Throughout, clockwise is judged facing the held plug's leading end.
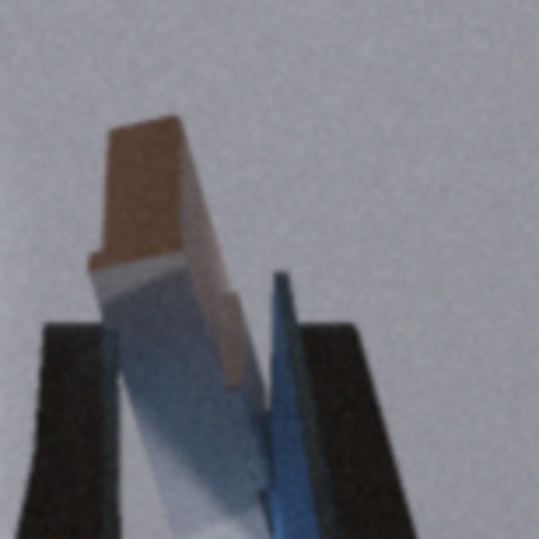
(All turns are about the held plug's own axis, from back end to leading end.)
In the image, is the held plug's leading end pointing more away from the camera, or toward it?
away

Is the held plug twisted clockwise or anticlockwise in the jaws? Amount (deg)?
clockwise, 16°
